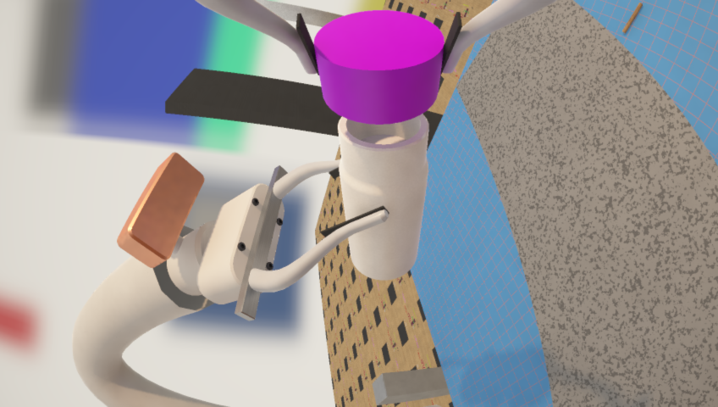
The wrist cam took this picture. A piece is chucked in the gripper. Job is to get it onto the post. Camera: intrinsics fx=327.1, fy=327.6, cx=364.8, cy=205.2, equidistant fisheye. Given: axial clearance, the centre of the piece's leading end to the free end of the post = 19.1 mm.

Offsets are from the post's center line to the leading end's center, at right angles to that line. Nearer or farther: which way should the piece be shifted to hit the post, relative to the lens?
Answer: Farther
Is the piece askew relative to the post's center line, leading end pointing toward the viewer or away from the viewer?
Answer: Away
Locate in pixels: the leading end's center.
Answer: (380,85)
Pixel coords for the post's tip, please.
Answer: (383,122)
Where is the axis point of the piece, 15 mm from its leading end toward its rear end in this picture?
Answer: (379,51)
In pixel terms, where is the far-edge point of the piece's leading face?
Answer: (379,56)
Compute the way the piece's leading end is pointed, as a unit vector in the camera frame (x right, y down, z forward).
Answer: [0.05, 0.53, 0.84]
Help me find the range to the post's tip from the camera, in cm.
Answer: 13.7 cm
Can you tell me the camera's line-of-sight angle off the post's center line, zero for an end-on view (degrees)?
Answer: 57 deg
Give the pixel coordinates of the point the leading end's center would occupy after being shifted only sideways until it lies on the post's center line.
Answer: (382,80)
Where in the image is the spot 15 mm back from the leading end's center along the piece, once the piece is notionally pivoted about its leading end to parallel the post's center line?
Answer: (379,48)
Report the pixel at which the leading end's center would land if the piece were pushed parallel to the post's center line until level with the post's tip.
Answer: (380,127)
